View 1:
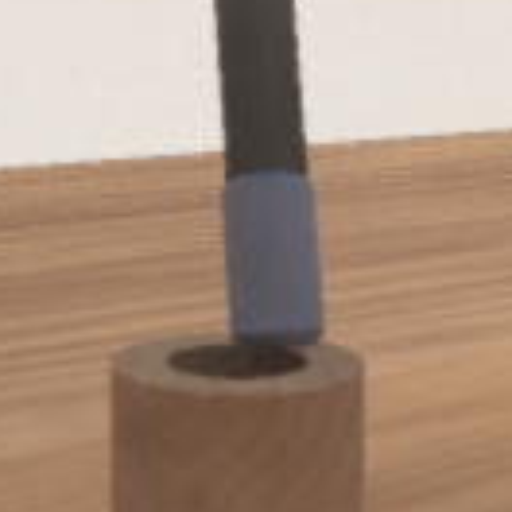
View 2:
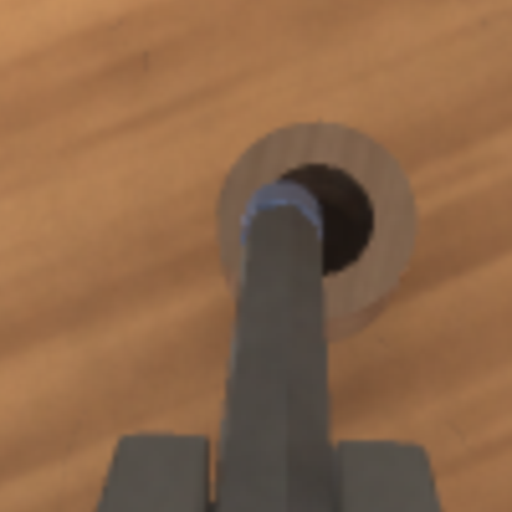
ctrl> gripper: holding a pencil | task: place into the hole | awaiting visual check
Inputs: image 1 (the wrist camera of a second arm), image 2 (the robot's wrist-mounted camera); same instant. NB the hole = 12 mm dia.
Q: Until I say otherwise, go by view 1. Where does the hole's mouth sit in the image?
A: [237, 360]
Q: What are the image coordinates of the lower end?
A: [278, 346]
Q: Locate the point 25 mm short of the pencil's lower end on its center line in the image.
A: [257, 56]
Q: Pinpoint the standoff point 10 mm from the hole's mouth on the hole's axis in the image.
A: [237, 242]
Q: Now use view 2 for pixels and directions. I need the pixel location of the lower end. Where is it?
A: [282, 217]
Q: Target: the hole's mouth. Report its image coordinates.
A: [316, 220]
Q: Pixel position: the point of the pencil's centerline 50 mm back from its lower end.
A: [278, 311]
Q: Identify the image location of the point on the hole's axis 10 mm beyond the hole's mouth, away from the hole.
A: [318, 206]
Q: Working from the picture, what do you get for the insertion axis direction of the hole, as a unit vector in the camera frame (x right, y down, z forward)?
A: [-0.05, 0.30, 0.95]
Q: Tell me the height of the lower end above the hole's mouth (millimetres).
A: 1.0 mm
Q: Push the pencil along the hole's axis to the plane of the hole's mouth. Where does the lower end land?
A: [282, 218]
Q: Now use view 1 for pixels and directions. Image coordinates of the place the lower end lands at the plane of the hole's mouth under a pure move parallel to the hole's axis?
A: [278, 358]
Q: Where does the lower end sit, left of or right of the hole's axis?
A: right
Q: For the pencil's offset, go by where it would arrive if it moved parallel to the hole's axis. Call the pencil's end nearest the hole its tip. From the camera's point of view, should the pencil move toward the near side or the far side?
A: Toward the near side.
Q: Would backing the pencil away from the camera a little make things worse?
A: Yes
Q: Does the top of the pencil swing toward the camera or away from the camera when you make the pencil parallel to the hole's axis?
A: toward
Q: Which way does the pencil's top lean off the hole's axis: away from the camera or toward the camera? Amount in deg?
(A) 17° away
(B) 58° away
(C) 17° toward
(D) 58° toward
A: A
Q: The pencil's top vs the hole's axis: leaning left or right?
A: left
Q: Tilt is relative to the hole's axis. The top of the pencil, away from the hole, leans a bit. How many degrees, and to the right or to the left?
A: 4° to the left
